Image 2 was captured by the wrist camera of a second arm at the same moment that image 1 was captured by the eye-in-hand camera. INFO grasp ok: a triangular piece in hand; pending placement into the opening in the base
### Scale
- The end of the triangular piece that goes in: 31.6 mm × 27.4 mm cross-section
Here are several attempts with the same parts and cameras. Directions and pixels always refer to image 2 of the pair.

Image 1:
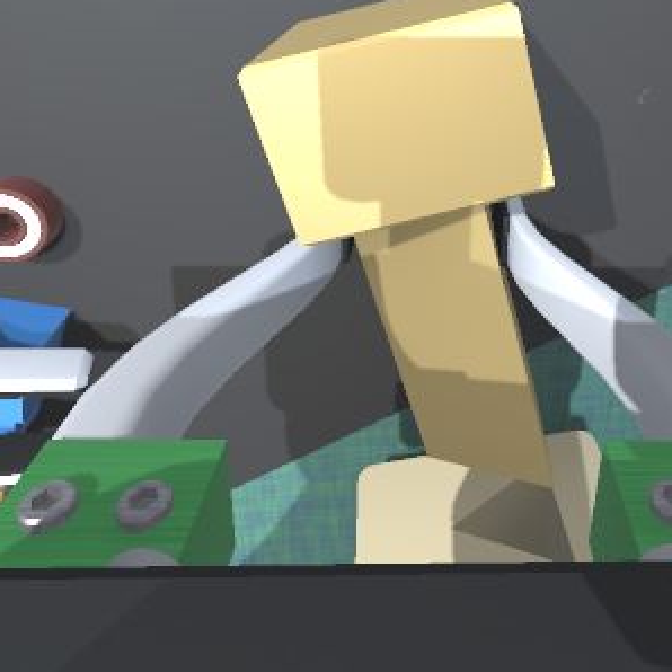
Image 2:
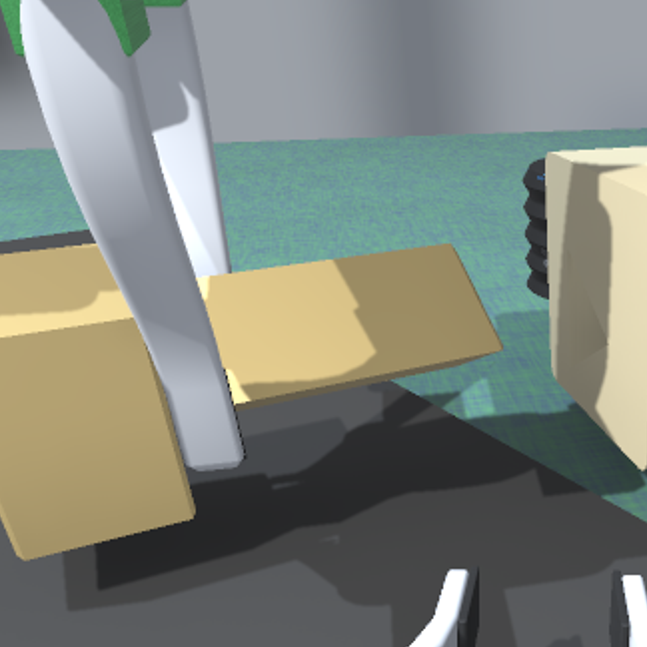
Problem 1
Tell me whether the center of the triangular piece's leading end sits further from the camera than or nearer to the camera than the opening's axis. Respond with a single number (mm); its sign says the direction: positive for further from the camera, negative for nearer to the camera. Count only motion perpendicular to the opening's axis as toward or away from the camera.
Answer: -5

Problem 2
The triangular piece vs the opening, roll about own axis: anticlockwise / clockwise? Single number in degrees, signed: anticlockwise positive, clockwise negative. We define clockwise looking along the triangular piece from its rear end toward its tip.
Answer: -5

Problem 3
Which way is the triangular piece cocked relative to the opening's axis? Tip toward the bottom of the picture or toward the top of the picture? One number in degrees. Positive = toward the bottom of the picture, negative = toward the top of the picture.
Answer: -3
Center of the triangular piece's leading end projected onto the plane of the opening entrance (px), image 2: [586, 306]

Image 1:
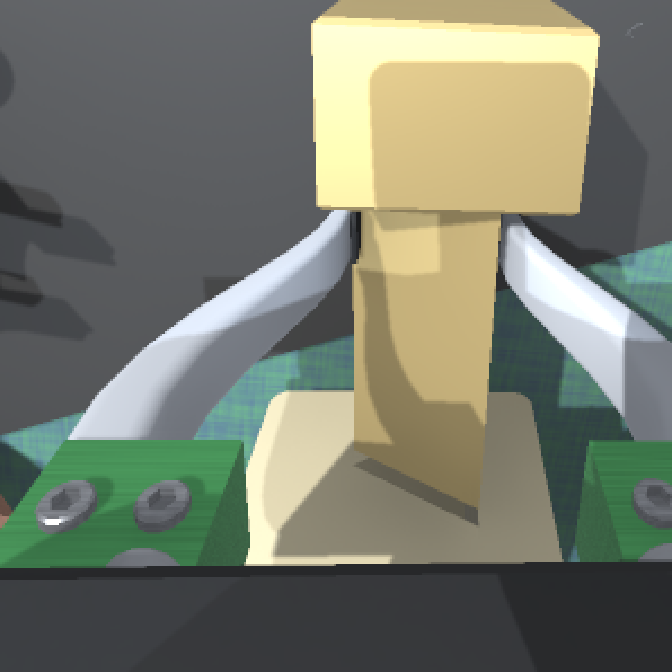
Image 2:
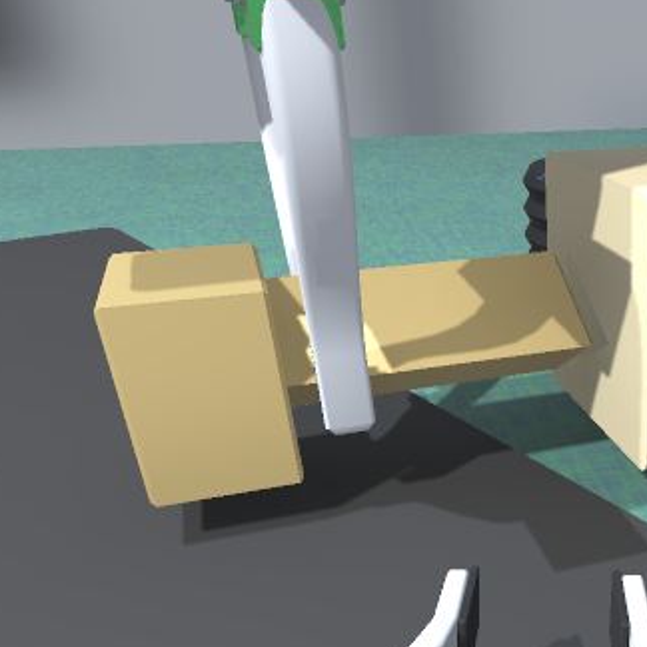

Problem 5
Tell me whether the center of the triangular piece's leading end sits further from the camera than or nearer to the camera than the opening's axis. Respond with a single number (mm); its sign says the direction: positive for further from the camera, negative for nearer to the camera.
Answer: 0

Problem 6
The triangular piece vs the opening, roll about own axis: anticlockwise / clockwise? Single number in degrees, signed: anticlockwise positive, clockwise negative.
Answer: 0

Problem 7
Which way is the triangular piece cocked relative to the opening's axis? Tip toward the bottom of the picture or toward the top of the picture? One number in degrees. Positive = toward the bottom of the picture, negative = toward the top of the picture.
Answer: 0
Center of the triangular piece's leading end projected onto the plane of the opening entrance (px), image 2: [581, 320]

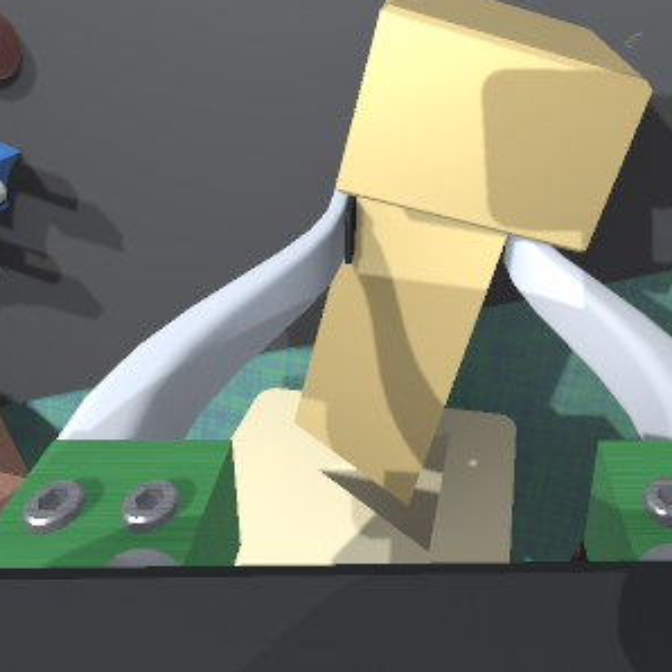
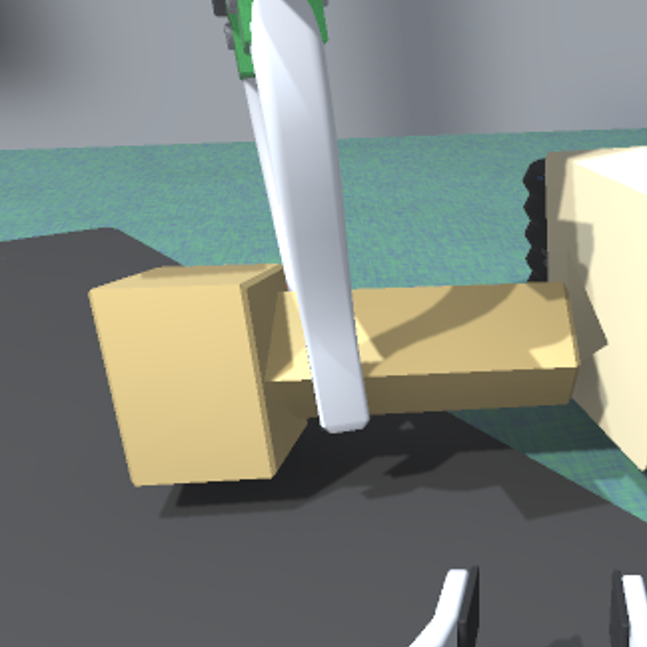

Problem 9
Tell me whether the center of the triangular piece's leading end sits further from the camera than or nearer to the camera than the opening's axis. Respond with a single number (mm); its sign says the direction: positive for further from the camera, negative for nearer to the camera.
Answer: -6

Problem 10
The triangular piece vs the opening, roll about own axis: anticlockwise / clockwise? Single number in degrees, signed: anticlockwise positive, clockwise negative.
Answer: 9

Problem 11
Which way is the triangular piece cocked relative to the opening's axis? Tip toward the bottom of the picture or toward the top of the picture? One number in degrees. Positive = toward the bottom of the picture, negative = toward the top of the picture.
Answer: 5
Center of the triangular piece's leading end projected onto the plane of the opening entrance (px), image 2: [592, 348]

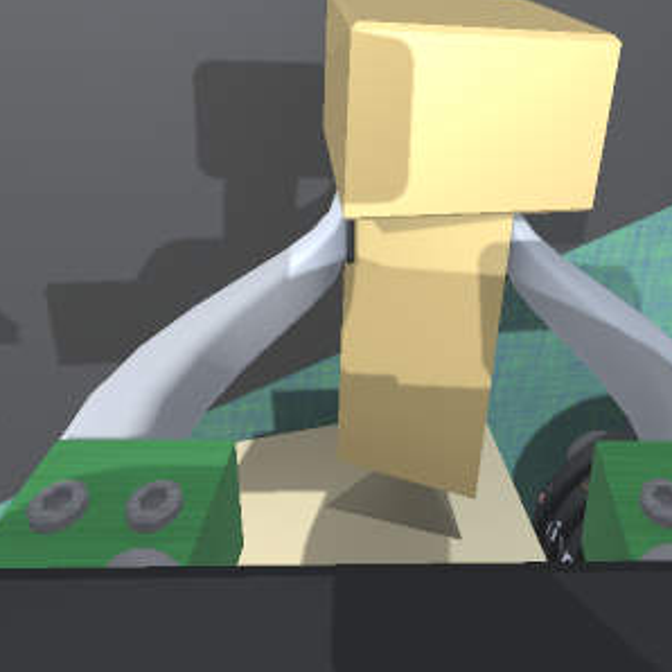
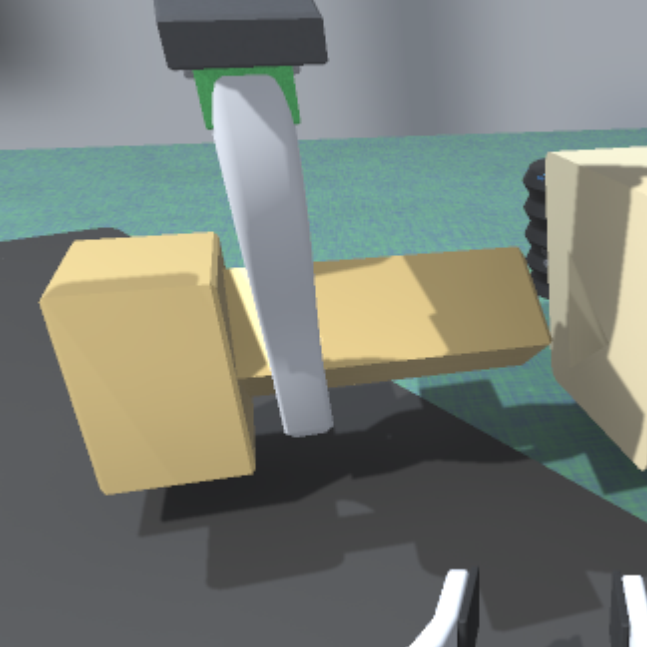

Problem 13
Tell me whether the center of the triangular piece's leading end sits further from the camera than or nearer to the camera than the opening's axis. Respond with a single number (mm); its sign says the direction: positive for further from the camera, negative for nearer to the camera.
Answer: 2

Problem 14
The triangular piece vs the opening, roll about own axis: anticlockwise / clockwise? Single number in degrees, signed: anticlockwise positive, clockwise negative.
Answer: -1

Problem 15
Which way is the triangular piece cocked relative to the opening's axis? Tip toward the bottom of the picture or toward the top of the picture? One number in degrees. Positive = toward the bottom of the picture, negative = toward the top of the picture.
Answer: 1
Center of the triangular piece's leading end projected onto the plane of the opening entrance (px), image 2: [578, 313]

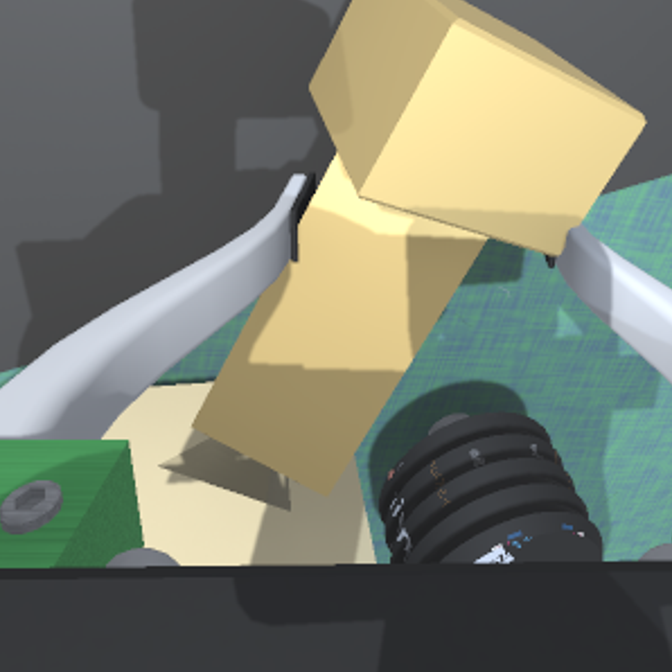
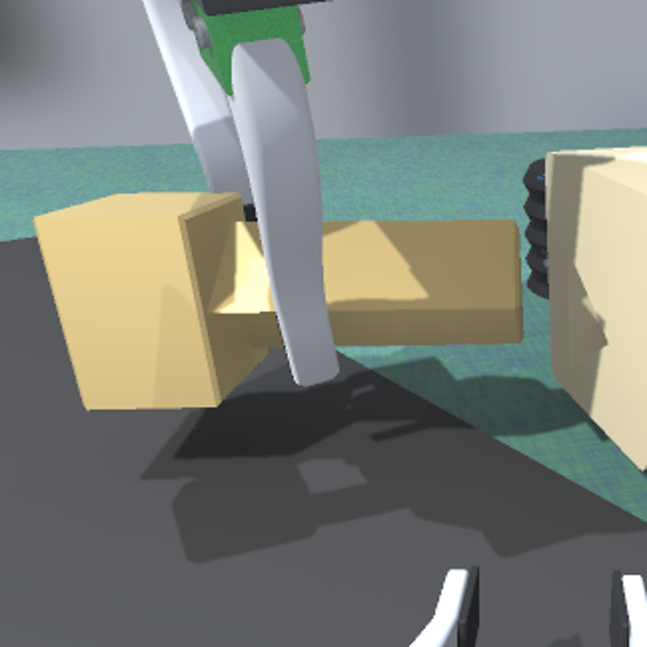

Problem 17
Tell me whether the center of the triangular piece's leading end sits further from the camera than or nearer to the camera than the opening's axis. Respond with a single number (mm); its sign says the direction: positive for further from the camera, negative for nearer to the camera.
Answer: 2

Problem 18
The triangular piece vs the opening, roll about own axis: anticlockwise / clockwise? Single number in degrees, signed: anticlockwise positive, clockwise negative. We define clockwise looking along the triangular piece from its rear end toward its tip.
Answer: 4

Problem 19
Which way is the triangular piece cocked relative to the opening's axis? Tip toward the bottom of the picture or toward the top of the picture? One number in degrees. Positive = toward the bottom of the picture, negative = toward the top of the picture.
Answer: 6
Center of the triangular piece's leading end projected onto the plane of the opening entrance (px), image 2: [574, 285]
